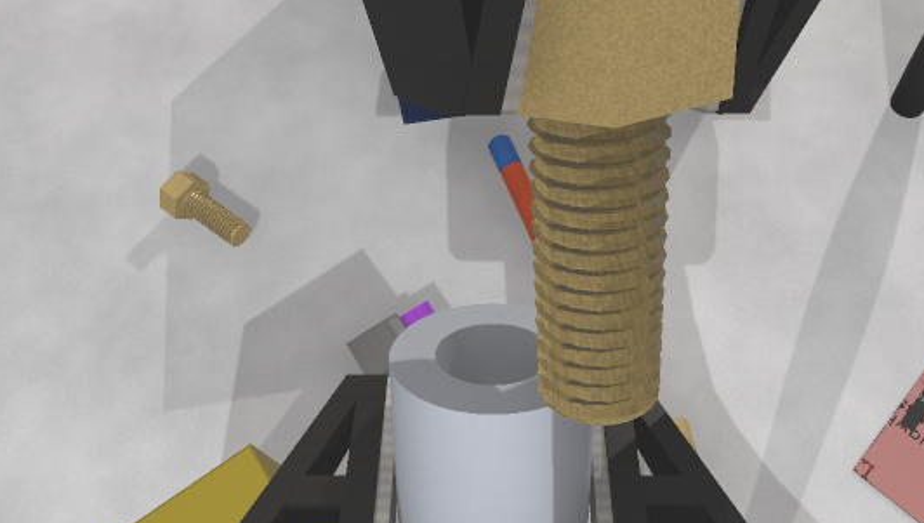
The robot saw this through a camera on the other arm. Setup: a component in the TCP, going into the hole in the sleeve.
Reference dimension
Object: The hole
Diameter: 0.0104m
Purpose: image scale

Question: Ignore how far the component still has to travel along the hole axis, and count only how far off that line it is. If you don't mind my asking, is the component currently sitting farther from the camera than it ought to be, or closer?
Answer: closer
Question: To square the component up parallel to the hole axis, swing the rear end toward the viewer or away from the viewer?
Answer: away
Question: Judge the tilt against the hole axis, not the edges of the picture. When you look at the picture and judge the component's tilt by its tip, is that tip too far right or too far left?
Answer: The tip is too far right.
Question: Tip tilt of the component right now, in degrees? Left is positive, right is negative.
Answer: -3.1°
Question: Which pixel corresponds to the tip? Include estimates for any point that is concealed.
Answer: (598, 389)
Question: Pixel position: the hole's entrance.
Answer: (493, 352)
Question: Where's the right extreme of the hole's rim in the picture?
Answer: (551, 354)
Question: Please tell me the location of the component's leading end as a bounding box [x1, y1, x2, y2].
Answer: [540, 355, 658, 427]
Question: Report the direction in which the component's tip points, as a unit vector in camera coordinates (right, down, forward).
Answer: [0.06, 0.90, 0.44]
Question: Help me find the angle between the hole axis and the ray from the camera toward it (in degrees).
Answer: 58.5°
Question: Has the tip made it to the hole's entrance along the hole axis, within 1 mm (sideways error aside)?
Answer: yes
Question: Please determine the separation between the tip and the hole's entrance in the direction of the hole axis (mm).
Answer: 0.5 mm
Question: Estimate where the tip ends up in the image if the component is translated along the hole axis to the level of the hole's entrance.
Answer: (598, 394)
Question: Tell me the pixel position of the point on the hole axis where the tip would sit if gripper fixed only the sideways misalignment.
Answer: (493, 347)
